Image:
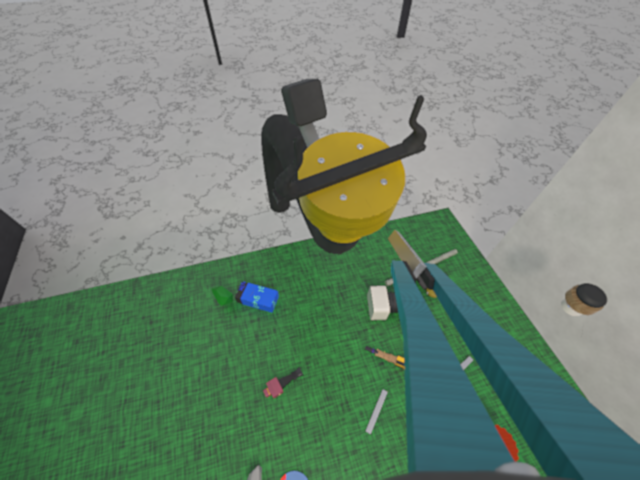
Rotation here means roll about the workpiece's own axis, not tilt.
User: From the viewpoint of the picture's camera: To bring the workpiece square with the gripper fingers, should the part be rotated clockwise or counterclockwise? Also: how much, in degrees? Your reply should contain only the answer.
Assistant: Counterclockwise, 31 degrees

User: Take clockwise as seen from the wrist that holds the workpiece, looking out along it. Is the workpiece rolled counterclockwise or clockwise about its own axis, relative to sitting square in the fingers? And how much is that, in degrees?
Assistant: Clockwise, 31 degrees
